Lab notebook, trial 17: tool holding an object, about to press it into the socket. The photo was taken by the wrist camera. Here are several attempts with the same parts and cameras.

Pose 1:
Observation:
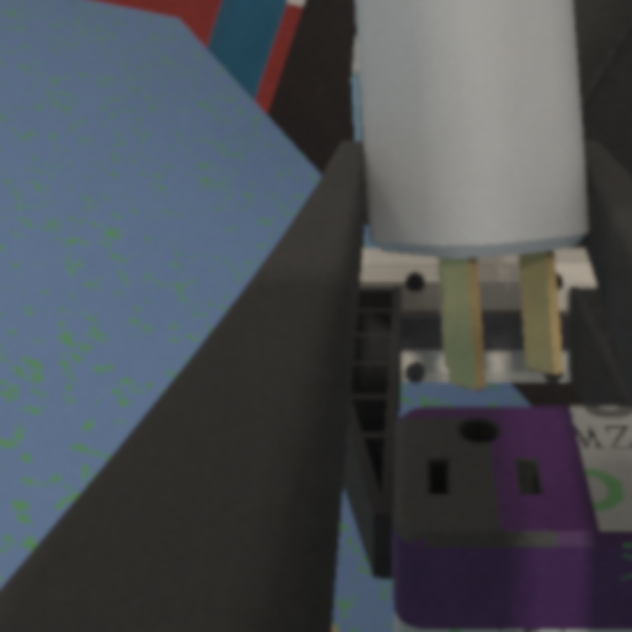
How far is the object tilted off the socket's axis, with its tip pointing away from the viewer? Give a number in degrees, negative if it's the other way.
-20
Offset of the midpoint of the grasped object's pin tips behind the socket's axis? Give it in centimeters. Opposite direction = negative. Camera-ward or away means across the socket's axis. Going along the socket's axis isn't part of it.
-0.58

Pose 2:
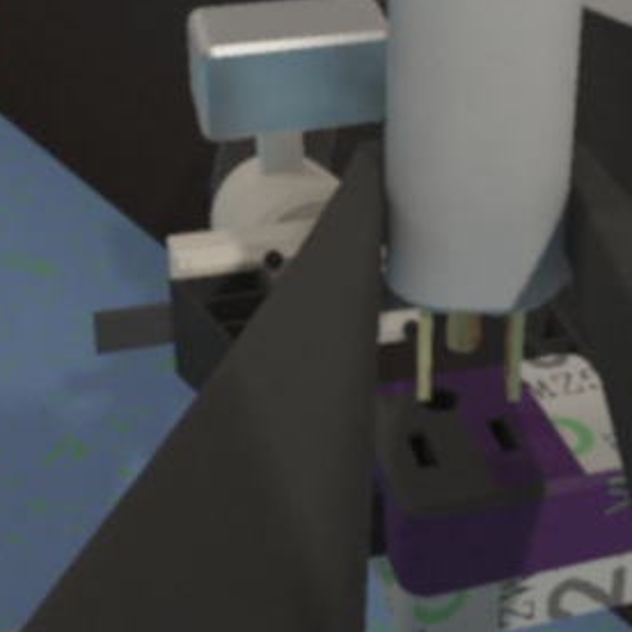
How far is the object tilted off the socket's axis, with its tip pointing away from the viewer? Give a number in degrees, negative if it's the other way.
0
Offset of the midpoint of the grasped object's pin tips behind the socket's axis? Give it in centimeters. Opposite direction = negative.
-0.23

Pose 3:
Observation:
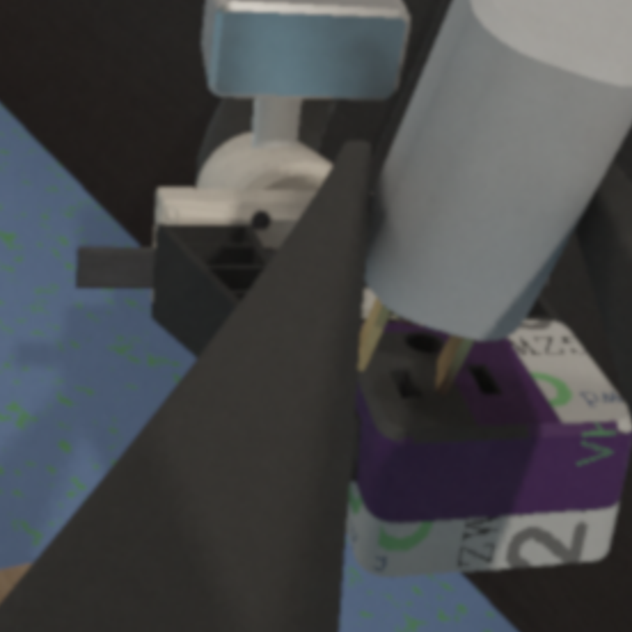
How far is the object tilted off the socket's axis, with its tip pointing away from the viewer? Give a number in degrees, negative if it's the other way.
14
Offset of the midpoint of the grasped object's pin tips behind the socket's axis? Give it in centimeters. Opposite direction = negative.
-0.21

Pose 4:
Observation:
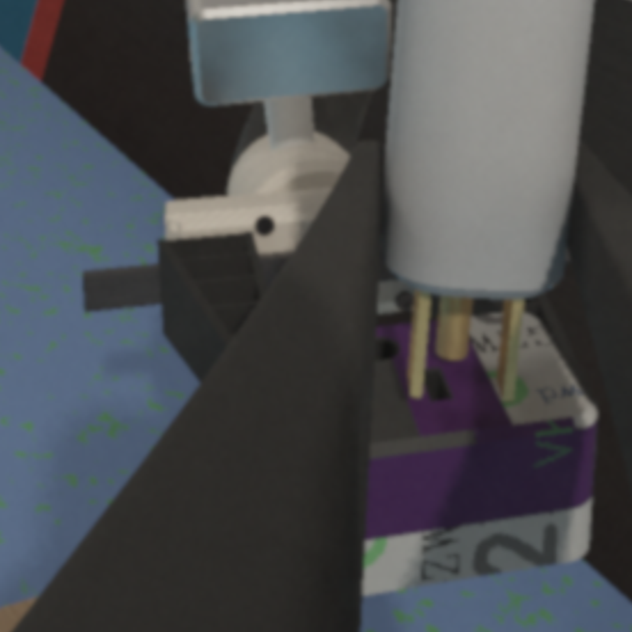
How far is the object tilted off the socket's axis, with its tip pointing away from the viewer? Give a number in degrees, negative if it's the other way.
-7
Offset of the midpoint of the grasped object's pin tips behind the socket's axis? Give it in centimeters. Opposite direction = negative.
-0.54

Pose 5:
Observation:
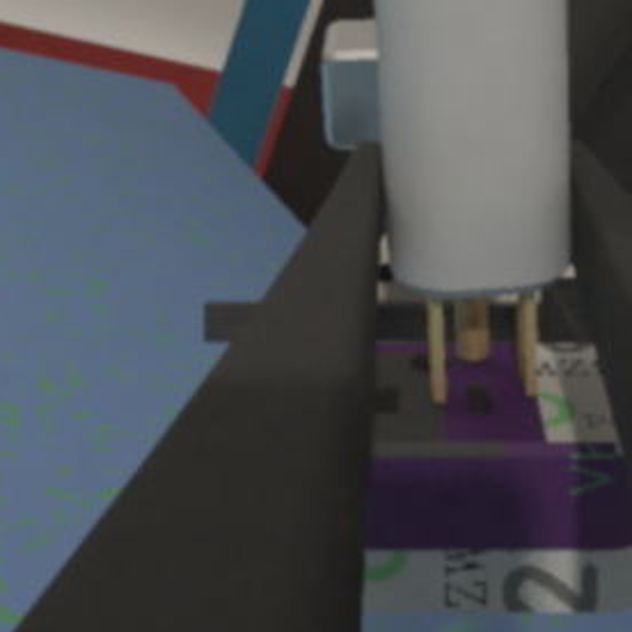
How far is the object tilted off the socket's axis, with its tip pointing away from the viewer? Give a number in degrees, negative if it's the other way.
-1
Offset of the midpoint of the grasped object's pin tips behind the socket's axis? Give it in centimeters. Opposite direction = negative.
0.05

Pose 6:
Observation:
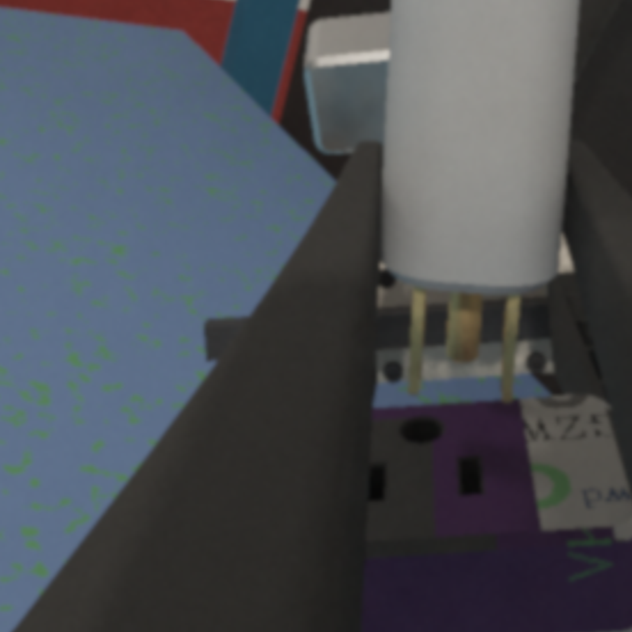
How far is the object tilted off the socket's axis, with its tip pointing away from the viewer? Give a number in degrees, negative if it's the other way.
-7
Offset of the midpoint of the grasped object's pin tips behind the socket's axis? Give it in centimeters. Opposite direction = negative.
0.83
